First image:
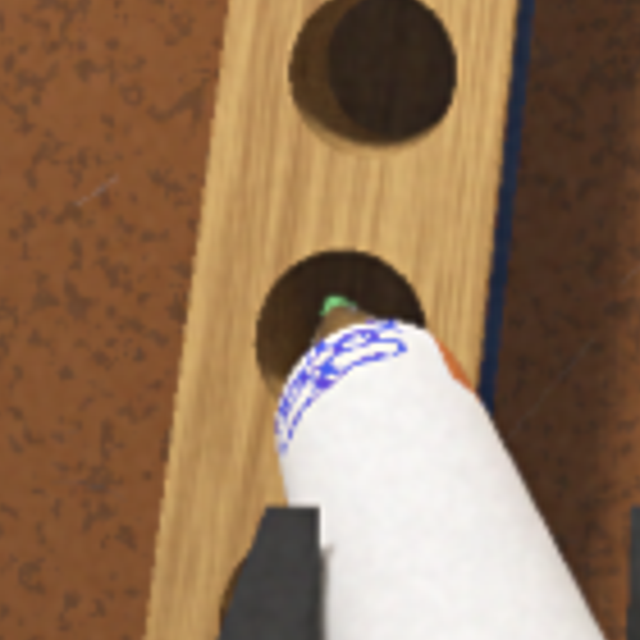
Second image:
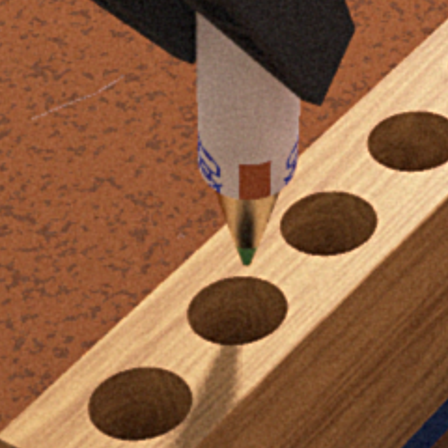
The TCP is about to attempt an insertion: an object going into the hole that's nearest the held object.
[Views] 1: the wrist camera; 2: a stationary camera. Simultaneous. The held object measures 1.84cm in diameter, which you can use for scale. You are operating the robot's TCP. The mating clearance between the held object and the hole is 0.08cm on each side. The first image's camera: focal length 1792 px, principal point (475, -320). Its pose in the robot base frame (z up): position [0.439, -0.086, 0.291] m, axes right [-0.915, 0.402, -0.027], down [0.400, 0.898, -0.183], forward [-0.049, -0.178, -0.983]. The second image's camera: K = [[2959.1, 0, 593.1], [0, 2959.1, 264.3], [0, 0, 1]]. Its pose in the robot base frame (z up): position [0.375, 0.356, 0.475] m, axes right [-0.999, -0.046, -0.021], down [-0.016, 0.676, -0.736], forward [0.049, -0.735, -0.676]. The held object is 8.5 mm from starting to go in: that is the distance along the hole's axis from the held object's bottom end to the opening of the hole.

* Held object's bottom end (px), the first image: (334, 304)
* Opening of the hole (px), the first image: (341, 339)
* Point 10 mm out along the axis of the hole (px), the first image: (332, 355)
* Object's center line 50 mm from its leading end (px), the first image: (402, 495)
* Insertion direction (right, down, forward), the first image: [0.03, 0.18, 0.98]
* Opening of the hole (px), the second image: (237, 310)
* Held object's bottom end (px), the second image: (246, 262)
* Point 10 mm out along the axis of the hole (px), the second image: (232, 273)
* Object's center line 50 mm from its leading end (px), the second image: (248, 109)
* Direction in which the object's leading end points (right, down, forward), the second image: [-0.10, 0.56, 0.83]
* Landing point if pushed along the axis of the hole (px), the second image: (250, 294)
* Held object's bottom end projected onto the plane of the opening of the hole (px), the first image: (342, 292)
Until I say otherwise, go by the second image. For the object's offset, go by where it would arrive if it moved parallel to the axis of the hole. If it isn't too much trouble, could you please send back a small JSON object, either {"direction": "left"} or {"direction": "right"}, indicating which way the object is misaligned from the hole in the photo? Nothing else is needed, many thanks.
{"direction": "right"}
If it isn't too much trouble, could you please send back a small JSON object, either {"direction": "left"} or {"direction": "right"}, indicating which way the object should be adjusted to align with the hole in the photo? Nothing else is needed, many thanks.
{"direction": "left"}
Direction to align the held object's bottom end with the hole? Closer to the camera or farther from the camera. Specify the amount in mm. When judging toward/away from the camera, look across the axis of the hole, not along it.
Closer, 4 mm
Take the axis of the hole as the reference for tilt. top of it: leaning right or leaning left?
right
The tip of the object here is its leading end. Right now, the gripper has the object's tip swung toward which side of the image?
Left
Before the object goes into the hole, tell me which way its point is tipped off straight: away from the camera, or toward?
Away
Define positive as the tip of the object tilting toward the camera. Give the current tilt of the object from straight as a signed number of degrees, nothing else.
-15
